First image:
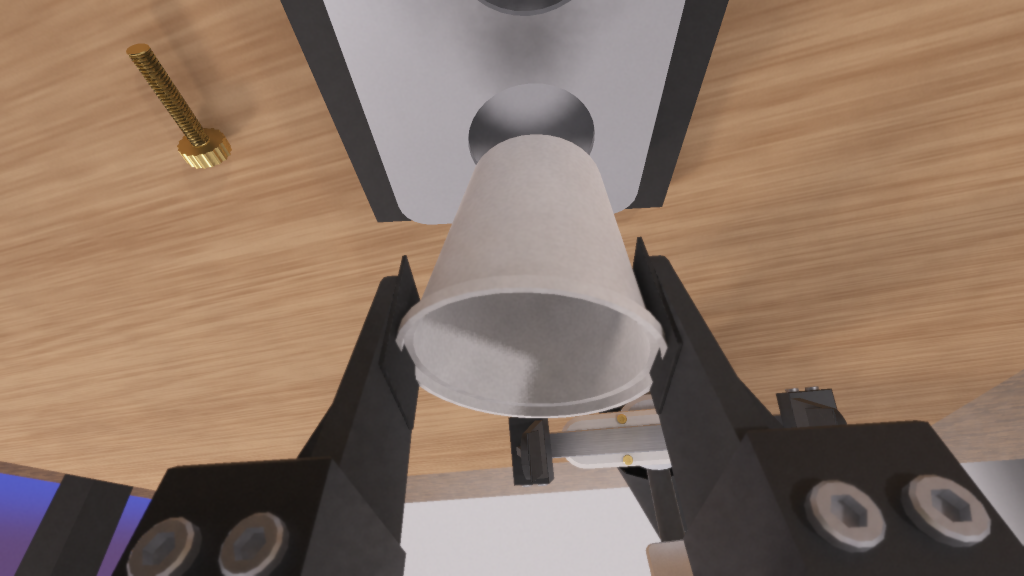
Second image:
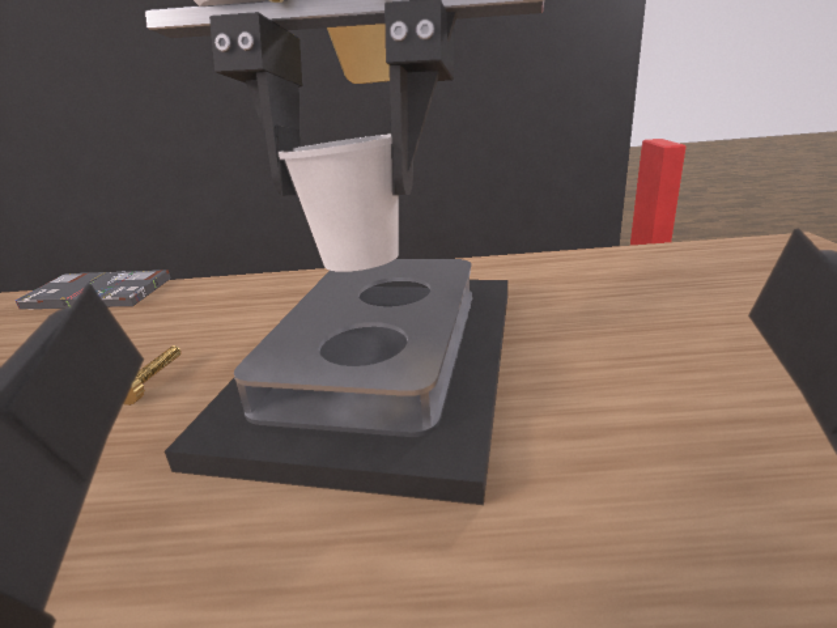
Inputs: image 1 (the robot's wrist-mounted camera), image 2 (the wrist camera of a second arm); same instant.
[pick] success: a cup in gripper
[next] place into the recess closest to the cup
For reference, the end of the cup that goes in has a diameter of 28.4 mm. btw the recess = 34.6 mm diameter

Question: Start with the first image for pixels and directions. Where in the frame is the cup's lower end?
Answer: (535, 191)
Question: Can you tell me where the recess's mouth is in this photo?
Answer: (531, 143)
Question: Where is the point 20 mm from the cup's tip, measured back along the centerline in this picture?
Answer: (533, 261)
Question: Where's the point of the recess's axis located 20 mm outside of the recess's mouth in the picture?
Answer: (535, 194)
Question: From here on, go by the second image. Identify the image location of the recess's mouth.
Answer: (363, 342)
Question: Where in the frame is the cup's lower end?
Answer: (361, 259)
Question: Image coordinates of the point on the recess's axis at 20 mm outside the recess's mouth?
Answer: (357, 295)
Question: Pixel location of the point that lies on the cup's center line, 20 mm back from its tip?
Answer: (352, 207)
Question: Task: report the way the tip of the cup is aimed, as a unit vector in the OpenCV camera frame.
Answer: [0.13, 0.92, 0.37]
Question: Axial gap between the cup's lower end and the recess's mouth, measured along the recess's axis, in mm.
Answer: 30 mm
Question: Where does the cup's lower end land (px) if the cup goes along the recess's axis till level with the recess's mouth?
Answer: (370, 329)
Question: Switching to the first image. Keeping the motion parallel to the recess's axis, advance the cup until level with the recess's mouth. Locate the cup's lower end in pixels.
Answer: (529, 108)
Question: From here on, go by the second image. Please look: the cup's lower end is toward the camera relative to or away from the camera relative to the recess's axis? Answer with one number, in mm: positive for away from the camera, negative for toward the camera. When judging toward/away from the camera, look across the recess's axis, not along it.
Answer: 10
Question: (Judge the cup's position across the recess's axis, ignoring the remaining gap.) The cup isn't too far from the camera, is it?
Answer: Yes, it is.
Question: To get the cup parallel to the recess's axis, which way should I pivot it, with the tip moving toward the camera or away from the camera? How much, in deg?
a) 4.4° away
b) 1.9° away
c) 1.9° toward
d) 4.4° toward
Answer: a
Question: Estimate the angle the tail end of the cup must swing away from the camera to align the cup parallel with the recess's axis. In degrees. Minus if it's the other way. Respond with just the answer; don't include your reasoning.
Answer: -4.4
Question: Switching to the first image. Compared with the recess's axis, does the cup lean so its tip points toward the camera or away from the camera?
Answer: away
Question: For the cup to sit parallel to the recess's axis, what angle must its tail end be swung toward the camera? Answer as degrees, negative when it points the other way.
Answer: -3.2
